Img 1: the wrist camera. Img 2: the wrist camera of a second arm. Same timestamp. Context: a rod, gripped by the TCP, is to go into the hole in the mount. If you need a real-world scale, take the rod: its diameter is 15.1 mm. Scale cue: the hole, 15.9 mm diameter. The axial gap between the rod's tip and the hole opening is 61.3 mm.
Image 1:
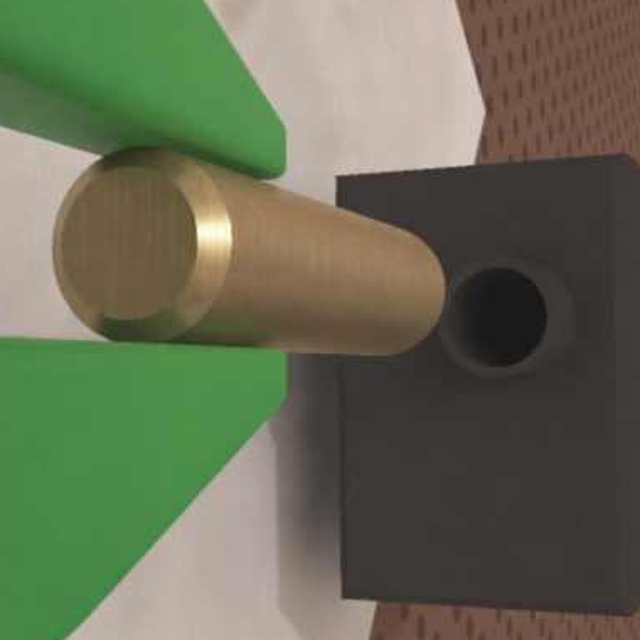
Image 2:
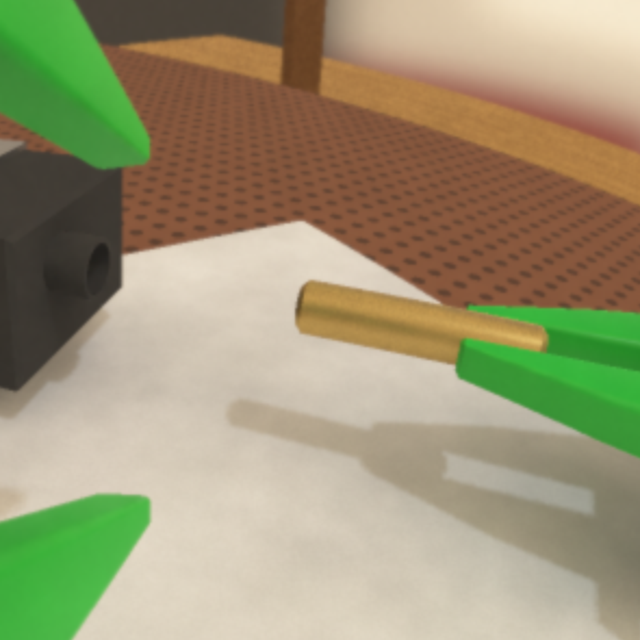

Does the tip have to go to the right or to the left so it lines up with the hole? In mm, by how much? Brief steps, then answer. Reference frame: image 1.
Tip at [386, 292], hole at [496, 317]
Gap along the axis ≈ 61.3 mm
Pushed straight in, it lands at [509, 309]
Its miss has a component of 13.0 px to the right
Scale that way ≈ 6.3 px/mm
Offset = 13.0 / 6.3 = 2.1 mm
Final answer: 2.1 mm left
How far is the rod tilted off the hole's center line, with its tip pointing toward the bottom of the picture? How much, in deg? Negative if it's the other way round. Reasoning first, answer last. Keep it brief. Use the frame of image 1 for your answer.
Tip at [386, 292]
50 mm back along its center line: [220, 260]
If it were straight, that would be at [201, 266]
The difference has a component of 4.9 px toward the top of the picture
At about 11.68 px/mm, that's 4.9 / 11.68 = 0.4 mm
Its rear end leans asin(0.4 / 50) = 0° that way
Final answer: 0
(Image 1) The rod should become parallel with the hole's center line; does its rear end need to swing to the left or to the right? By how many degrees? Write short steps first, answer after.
Tip at [386, 292]
50 mm back along its center line: [220, 260]
If it were straight, that would be at [201, 266]
The difference has a component of 19.3 px to the right
At about 10.54 px/mm, that's 19.3 / 10.54 = 1.8 mm
Its rear end leans asin(1.8 / 50) = 2° that way, so its tip points to the left
Final answer: 2 deg left
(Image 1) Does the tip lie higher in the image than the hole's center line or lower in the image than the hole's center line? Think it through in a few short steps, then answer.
Tip at [386, 292], hole at [496, 317]
Gap along the axis ≈ 61.3 mm
Pushed straight in, it lands at [509, 309]
Its miss has a component of 7.8 px toward the top of the picture
Scale that way ≈ 6.34 px/mm
Offset = 7.8 / 6.34 = 1.2 mm
Final answer: Higher
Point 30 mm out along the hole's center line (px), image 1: [443, 311]
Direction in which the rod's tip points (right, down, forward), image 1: [0.40, 0.00, 0.91]
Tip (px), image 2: [299, 305]
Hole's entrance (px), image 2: [98, 268]
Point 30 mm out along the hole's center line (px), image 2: [193, 287]
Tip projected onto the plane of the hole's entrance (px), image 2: [96, 264]
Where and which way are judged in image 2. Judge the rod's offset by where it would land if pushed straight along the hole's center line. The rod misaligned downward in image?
No
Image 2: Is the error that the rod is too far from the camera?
No
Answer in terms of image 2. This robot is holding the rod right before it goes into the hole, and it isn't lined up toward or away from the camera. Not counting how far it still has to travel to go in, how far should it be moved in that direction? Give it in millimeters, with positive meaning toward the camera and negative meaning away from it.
-2.0 mm
